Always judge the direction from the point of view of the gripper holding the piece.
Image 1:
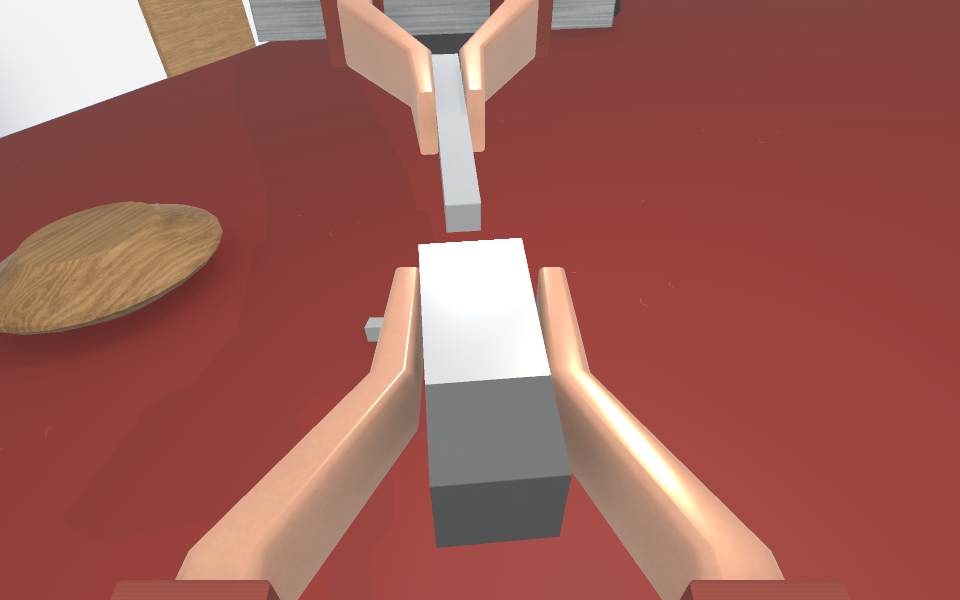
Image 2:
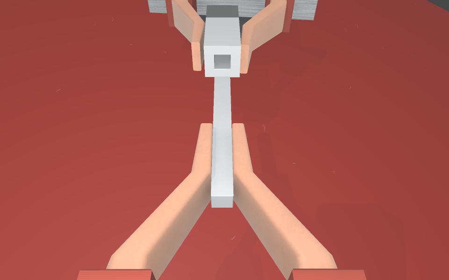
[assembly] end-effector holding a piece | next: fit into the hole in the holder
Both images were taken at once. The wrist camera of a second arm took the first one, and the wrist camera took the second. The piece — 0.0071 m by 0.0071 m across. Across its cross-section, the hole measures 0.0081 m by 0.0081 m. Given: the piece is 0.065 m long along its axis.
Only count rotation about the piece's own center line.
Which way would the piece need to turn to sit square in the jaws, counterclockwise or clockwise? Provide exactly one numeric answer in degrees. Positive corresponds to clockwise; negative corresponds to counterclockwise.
0
